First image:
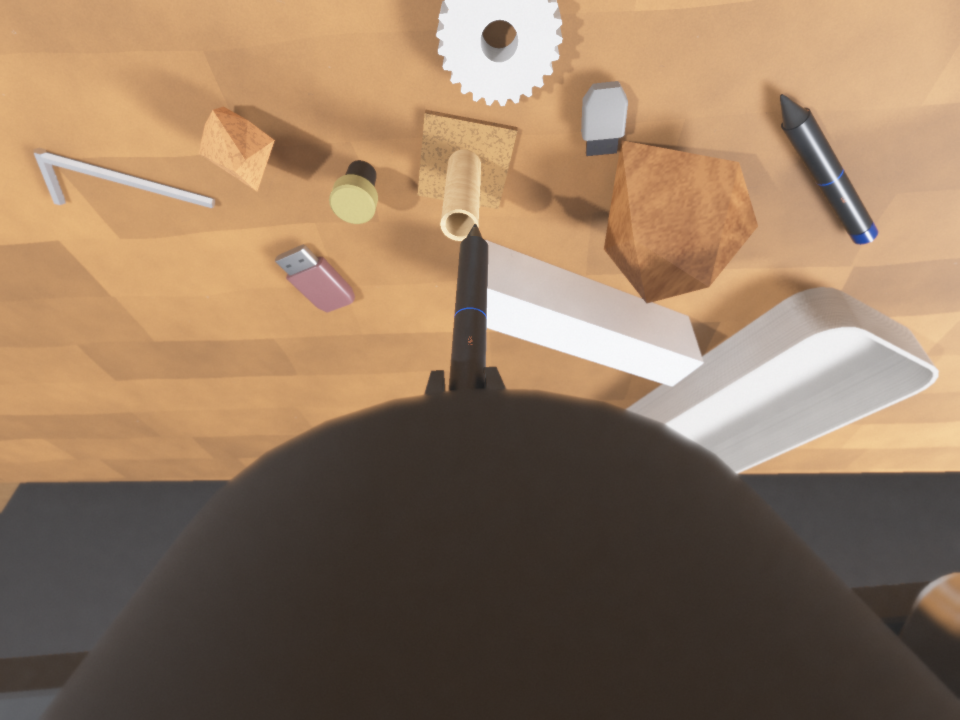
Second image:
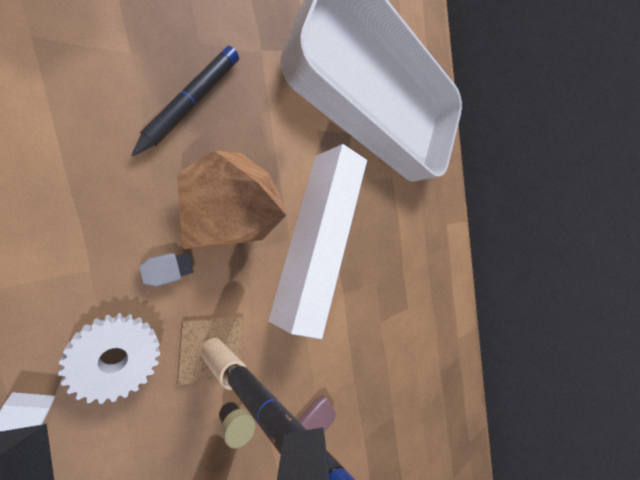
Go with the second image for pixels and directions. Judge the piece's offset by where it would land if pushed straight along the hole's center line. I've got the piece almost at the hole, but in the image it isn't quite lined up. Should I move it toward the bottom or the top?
bottom
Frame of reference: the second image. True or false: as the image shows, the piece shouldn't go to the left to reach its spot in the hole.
True
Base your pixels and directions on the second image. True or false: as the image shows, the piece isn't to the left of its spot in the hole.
False
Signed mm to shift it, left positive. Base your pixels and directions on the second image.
-3.1 mm
